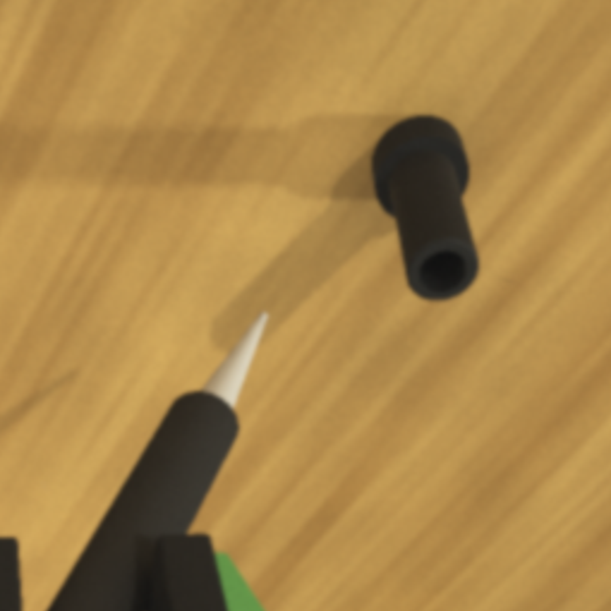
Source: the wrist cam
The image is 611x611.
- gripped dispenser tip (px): [263, 315]
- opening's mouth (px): [442, 271]
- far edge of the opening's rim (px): [444, 291]
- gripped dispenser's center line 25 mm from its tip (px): [206, 416]
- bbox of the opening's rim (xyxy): [418, 250, 467, 292]
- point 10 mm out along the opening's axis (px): [452, 312]
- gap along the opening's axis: 5.7 mm
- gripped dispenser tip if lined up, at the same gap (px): [447, 294]
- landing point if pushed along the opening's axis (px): [262, 293]

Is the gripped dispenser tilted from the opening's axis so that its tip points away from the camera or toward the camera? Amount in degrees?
6° away

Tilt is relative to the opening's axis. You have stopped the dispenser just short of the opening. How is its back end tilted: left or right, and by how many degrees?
Left, 15°

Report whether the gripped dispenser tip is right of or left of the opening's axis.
left

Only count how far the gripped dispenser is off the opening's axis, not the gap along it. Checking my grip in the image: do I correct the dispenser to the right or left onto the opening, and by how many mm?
Right, 22.2 mm
